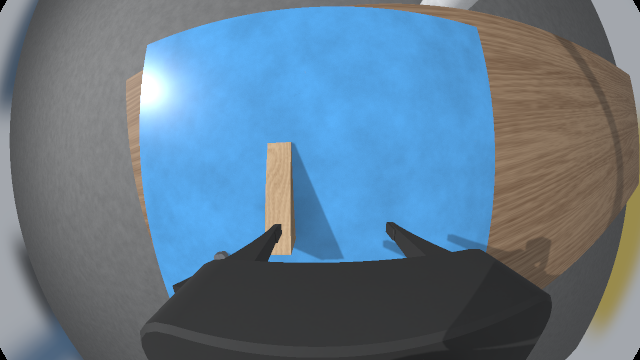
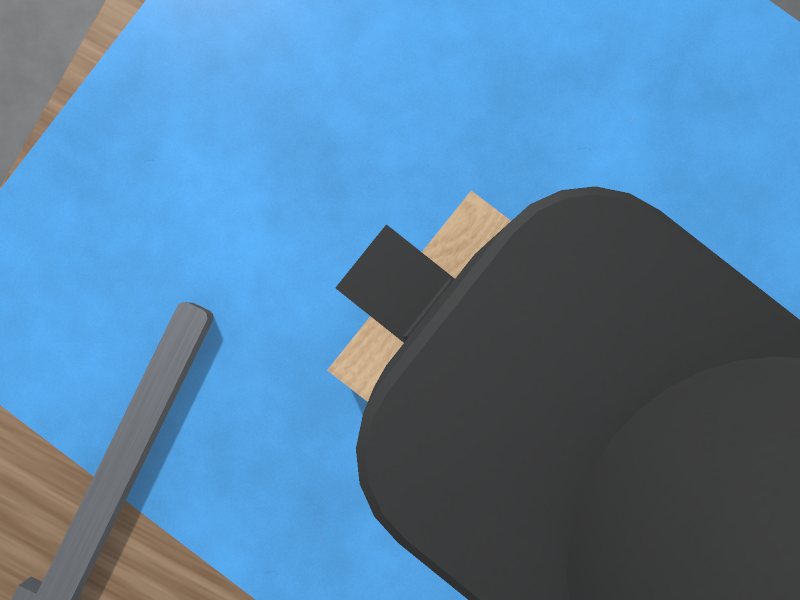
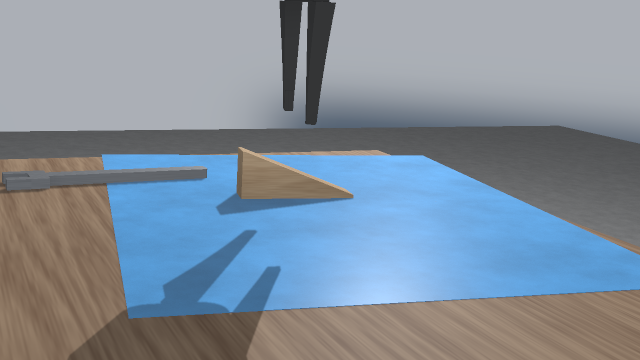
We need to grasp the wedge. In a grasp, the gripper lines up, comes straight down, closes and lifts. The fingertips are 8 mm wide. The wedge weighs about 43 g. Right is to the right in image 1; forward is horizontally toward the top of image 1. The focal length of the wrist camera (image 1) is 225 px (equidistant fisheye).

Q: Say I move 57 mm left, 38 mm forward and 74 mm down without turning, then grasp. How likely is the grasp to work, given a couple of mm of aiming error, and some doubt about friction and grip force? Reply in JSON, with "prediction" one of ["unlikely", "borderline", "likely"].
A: {"prediction": "likely"}

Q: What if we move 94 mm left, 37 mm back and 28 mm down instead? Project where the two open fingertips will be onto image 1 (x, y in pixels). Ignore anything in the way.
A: [199, 248] and [274, 254]

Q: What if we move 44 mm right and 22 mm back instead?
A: [338, 255] and [431, 248]

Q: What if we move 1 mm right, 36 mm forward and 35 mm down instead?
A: [287, 177] and [377, 176]

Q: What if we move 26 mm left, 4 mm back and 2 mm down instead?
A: [251, 231] and [353, 231]

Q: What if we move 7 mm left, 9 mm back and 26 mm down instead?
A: [279, 228] and [370, 226]

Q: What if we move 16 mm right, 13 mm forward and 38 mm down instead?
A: [304, 202] and [391, 200]

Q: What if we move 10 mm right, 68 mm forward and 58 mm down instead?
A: [300, 142] and [381, 142]
